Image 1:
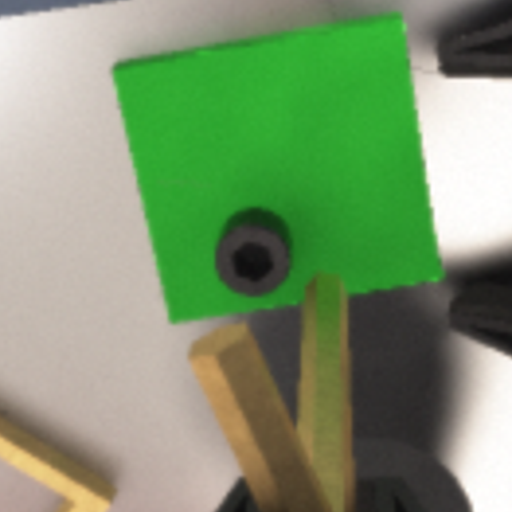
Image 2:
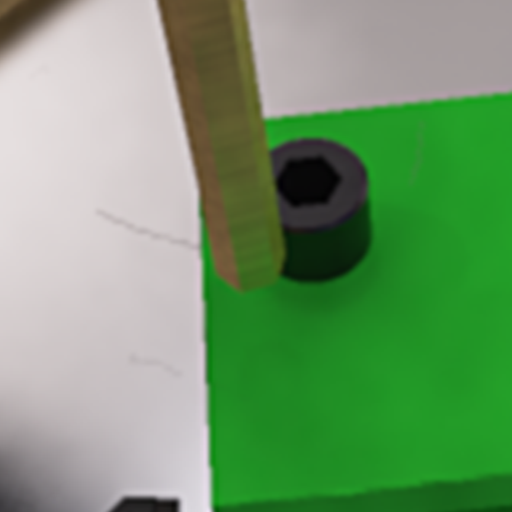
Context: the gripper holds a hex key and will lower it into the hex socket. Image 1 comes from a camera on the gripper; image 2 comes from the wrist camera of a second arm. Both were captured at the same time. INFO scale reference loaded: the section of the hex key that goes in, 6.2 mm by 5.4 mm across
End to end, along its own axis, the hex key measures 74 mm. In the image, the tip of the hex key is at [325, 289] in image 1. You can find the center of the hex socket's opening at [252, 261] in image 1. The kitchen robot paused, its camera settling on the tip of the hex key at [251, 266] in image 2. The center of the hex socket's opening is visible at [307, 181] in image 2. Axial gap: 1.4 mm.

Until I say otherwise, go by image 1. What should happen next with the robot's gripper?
Roll the hex key 12° clockwise, as seen from its tail end. Shift the hex key 10.9 mm left and 3.0 mm towards the camera. Then guide it straight in.
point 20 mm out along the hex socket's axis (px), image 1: [244, 314]
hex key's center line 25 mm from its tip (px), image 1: [325, 361]
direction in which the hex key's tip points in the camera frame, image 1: [0.01, -0.31, 0.95]
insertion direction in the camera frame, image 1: [0.00, -0.31, 0.95]
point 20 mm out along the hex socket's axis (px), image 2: [288, 30]
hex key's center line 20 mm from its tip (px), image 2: [223, 116]
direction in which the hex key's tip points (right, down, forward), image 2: [0.04, 0.62, 0.79]
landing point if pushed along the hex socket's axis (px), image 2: [253, 275]
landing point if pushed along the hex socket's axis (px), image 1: [325, 285]
